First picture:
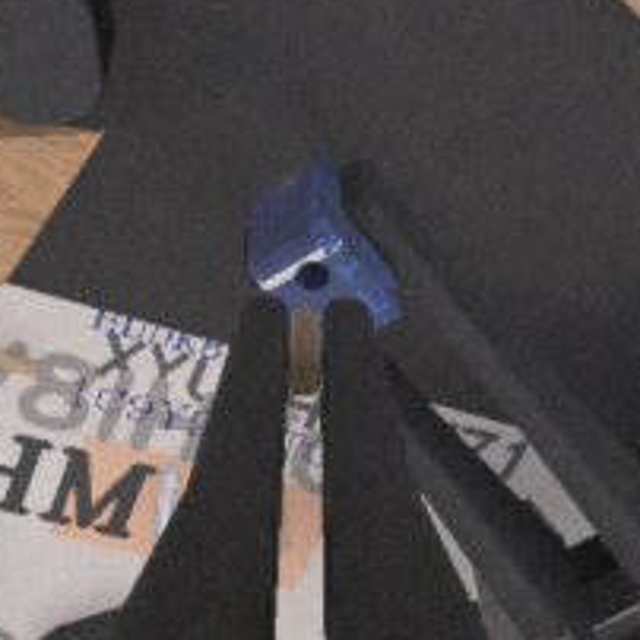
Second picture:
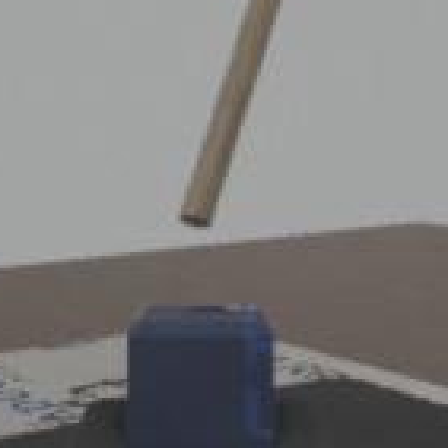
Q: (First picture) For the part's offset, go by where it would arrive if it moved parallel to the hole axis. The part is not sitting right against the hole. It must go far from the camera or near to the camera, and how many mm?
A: Near to the camera, by 1 mm.
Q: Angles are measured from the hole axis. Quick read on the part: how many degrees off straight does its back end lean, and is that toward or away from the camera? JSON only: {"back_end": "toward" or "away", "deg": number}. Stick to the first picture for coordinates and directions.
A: {"back_end": "toward", "deg": 29}
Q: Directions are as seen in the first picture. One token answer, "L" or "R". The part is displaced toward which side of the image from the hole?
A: L
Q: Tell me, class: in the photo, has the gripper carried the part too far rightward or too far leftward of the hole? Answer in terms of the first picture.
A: It has carried it too far leftward.
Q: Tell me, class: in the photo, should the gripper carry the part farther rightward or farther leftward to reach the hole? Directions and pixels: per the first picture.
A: It should carry it farther rightward.
